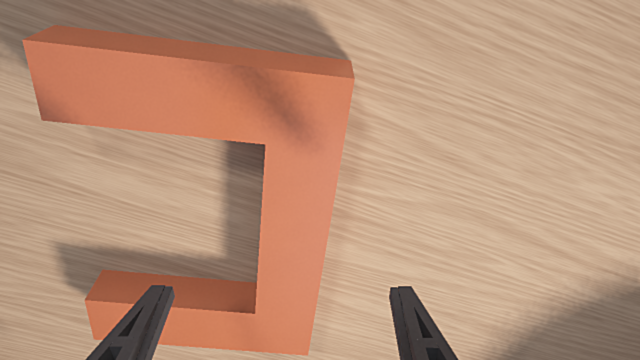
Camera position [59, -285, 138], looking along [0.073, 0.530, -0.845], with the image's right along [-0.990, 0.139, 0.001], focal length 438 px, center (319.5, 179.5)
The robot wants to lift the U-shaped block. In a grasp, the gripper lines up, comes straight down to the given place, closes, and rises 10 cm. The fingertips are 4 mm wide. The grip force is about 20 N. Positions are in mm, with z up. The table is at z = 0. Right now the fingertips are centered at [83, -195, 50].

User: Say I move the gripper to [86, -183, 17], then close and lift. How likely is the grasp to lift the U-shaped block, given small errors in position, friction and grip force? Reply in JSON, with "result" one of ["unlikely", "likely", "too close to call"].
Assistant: {"result": "too close to call"}

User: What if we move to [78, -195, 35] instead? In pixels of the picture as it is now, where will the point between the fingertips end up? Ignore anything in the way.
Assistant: [300, 255]
